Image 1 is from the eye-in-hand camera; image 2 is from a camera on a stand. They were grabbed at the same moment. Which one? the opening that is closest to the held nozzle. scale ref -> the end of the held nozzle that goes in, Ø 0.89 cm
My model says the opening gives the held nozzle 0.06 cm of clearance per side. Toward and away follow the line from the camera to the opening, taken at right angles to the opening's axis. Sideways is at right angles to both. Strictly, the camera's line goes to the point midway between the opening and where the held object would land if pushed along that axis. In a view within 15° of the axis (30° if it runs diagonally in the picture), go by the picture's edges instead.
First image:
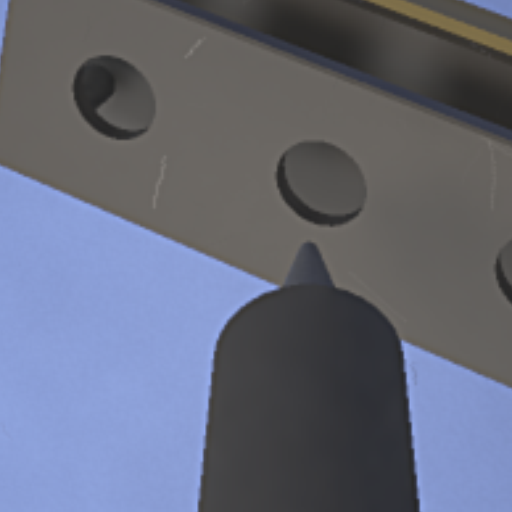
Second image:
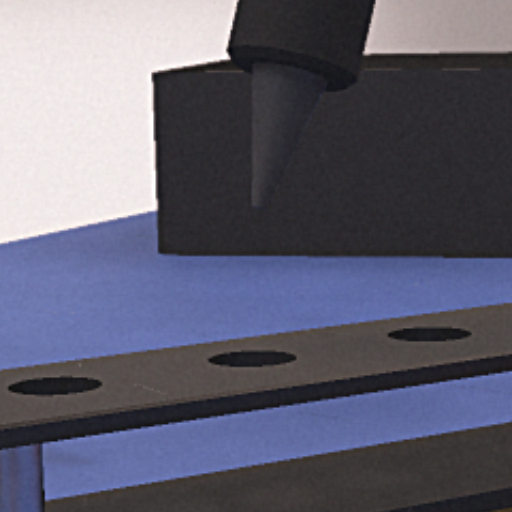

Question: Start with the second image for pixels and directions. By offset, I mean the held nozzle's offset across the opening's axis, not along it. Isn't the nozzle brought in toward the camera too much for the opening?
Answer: No
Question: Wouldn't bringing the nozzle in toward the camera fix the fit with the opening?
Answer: Yes
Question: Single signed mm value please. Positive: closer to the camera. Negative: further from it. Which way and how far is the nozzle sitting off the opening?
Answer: -5.4
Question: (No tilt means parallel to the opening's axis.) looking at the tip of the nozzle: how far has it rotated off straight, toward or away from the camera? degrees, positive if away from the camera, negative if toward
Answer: -14°
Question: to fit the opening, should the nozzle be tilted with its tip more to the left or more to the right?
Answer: right
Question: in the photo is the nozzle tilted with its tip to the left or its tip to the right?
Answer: left
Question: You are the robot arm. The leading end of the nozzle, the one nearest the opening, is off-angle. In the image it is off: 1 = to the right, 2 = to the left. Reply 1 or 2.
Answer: 2
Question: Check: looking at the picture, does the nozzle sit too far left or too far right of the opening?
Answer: Too far right
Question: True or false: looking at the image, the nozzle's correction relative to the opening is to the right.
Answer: False
